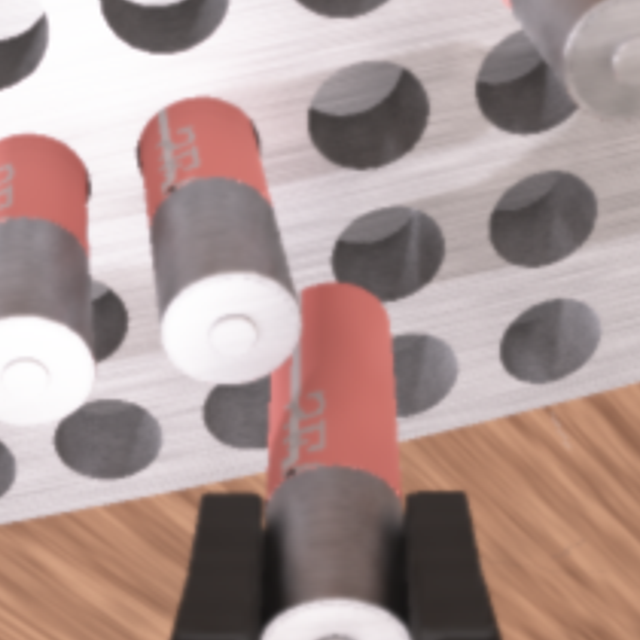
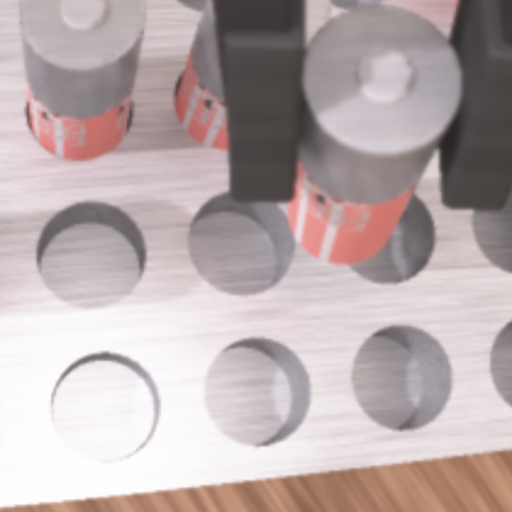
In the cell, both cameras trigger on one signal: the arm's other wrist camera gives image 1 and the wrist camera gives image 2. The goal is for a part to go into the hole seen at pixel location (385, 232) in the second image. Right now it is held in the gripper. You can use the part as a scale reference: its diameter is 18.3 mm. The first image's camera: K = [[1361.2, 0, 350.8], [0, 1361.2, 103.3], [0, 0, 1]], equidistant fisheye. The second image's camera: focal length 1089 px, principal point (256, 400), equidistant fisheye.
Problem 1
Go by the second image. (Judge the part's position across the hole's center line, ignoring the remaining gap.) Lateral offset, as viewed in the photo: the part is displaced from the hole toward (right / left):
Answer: Left

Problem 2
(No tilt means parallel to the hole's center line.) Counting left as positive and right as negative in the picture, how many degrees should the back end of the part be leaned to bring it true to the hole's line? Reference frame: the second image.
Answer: -10°

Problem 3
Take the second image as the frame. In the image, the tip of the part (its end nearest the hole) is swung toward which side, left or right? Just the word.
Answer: right

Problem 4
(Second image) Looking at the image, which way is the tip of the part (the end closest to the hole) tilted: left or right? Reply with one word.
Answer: right
